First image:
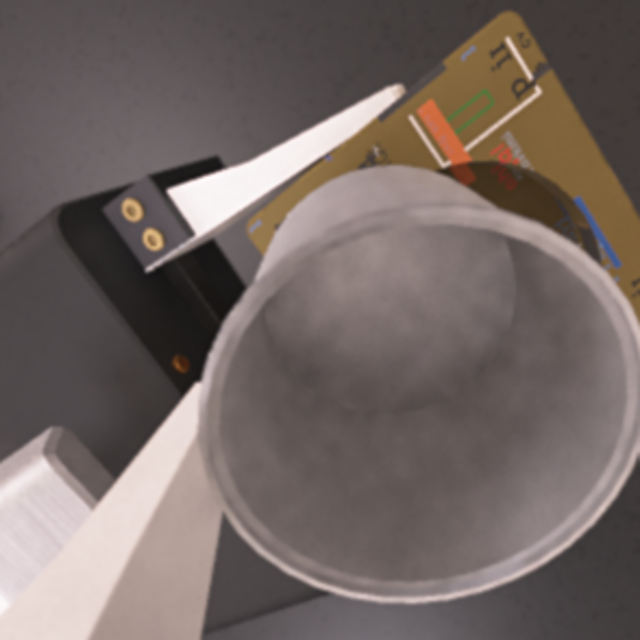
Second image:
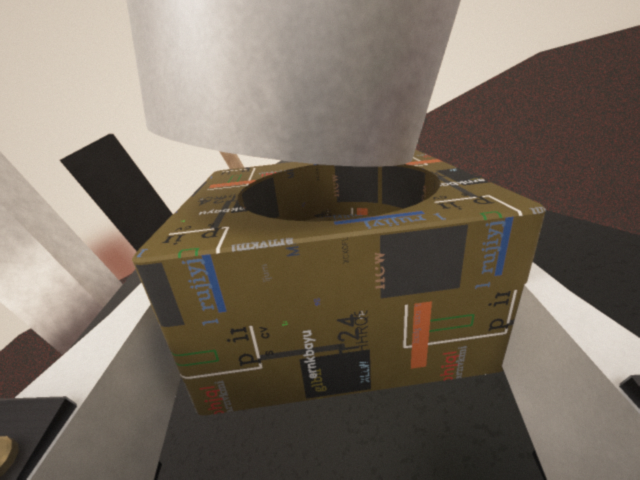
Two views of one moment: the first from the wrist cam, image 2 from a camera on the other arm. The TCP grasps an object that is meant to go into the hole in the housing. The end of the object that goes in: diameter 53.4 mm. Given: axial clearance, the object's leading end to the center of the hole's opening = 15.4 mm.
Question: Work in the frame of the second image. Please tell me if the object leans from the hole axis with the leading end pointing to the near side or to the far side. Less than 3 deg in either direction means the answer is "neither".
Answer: neither
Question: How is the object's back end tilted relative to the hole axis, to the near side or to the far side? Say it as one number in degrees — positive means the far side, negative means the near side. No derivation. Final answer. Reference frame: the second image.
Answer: 1
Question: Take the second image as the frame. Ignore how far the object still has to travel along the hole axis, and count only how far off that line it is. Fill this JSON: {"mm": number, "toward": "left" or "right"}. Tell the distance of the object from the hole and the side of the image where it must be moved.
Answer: {"mm": 10.8, "toward": "right"}
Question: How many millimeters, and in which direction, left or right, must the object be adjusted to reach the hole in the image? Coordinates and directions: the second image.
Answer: 10.8 mm, right
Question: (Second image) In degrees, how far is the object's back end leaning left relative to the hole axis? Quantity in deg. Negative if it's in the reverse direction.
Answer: -13
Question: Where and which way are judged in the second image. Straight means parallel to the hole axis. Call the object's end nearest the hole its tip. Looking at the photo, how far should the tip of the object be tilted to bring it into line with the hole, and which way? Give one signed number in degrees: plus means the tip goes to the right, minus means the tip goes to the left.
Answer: 13°
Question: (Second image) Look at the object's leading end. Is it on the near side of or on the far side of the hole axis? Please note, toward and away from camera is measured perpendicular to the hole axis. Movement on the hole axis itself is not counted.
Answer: Near side
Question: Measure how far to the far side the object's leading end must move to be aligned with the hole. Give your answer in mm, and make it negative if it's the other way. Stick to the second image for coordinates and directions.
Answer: 15.9
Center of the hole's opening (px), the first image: (479,292)
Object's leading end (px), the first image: (392,302)
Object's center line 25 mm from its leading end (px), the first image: (406,353)
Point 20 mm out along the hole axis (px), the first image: (488,309)
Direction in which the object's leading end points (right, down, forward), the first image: [-0.12, -0.50, 0.86]
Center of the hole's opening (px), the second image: (336,182)
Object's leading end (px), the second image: (287,138)
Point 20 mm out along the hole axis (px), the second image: (330,107)
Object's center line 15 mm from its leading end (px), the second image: (294,58)
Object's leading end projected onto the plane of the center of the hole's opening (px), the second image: (296,205)
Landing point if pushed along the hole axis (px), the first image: (394,290)
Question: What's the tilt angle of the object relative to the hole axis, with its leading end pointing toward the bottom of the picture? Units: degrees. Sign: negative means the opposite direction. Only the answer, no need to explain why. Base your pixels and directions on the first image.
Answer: -10
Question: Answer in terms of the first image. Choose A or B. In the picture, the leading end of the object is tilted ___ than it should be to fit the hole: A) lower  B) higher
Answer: B
